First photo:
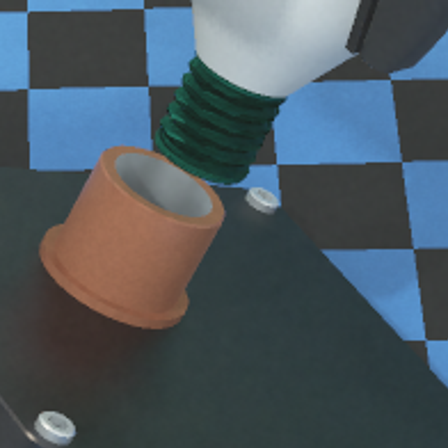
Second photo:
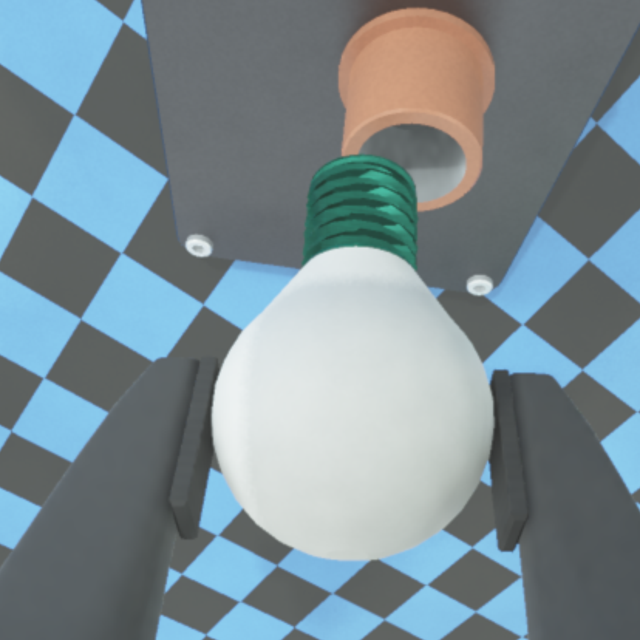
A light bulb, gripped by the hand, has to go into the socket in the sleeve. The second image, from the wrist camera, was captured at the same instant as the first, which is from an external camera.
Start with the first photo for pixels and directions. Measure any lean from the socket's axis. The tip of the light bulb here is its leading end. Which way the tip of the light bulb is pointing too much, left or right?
It points too much to the right.
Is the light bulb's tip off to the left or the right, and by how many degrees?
The right, 2°
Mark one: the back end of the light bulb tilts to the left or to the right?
left
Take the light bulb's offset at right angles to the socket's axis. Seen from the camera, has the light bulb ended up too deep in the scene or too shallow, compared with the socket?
Too shallow
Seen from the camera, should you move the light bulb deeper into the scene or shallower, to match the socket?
Deeper
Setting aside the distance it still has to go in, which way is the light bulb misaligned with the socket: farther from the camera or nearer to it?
Nearer
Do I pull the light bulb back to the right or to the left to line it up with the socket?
left
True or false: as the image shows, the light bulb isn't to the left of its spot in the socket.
True
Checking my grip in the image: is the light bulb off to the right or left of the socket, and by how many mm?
Right, 2.9 mm
